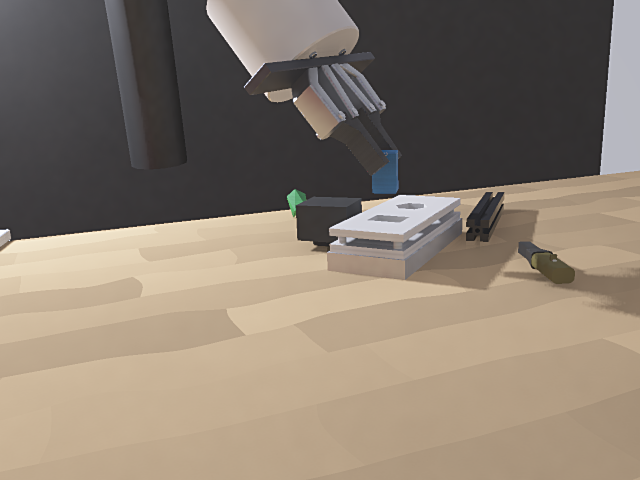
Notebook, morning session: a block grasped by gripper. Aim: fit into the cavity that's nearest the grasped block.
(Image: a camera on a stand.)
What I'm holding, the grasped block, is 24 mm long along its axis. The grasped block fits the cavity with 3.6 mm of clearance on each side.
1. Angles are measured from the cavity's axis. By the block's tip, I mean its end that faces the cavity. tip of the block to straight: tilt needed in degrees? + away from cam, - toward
-5°

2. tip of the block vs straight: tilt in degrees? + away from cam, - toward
+5°

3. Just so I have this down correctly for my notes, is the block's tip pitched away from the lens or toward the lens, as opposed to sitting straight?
Away

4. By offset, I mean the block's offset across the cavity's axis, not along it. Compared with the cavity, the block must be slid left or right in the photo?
Right

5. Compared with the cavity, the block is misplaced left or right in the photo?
Left

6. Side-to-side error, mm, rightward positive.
-1.5 mm
